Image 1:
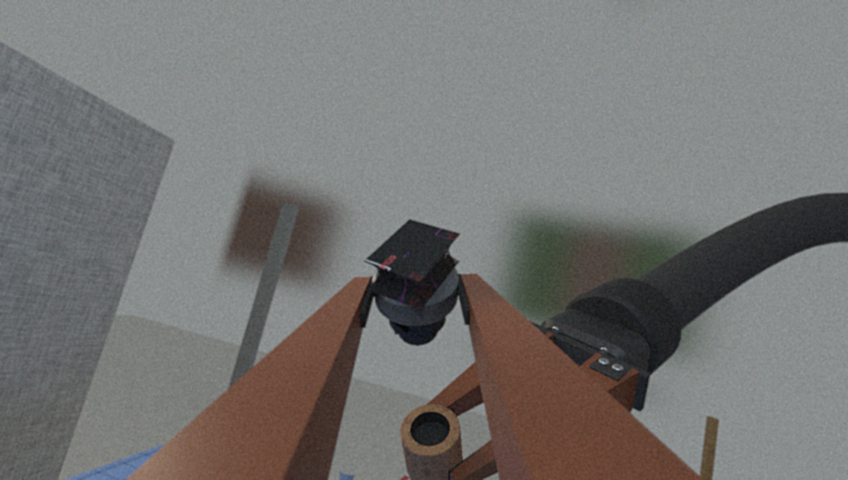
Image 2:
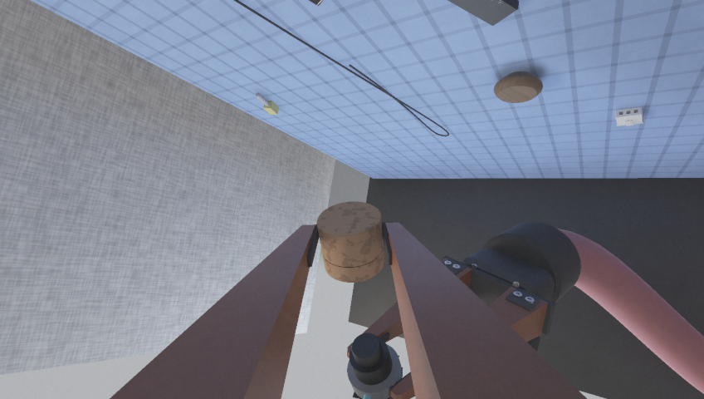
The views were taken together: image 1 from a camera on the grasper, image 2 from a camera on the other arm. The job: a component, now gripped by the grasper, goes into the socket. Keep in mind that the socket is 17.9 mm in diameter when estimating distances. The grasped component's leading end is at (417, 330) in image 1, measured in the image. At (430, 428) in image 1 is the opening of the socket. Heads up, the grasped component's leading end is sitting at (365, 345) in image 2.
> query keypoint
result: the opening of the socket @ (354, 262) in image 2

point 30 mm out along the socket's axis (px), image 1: (423, 378)
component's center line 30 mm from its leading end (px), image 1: (415, 269)
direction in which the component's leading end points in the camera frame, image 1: [0.02, 0.82, 0.57]
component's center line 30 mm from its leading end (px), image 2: (377, 377)
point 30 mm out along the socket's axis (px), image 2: (360, 310)
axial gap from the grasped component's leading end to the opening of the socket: 55.2 mm
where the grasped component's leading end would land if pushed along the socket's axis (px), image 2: (354, 262)
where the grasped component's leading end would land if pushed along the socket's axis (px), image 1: (430, 428)
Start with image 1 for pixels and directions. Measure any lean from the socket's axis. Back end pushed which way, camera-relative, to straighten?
Away from the camera.
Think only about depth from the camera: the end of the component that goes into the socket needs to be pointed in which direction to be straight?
Toward the camera
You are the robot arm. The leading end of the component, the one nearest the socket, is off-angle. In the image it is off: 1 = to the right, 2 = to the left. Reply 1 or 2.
2
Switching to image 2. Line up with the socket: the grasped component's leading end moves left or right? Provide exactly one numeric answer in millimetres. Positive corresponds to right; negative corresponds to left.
-0.2
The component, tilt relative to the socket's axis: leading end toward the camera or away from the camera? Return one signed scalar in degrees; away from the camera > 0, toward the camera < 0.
-1
